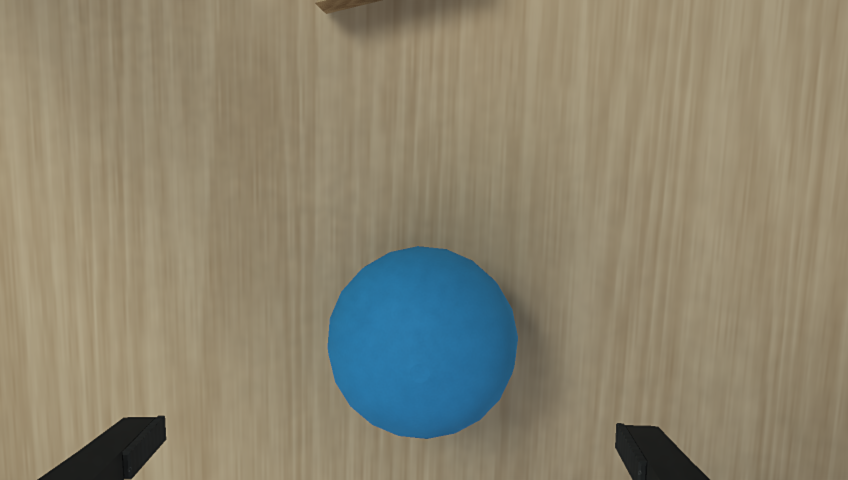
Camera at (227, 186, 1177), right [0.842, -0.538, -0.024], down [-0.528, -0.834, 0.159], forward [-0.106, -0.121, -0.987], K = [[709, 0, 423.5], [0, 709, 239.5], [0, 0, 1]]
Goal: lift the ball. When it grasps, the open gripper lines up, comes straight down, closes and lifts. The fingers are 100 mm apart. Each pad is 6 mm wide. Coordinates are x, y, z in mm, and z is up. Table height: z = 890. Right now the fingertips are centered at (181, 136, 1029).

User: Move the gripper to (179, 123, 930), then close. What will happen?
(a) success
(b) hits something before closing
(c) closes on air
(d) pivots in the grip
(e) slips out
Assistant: a

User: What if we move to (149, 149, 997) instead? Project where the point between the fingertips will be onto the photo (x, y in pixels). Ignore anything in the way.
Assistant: (270, 401)

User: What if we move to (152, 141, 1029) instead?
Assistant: (269, 477)

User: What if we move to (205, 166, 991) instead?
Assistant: (411, 237)

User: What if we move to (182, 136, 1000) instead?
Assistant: (400, 382)

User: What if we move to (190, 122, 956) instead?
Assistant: (450, 357)

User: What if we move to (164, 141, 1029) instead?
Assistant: (311, 451)

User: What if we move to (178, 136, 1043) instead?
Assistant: (369, 469)
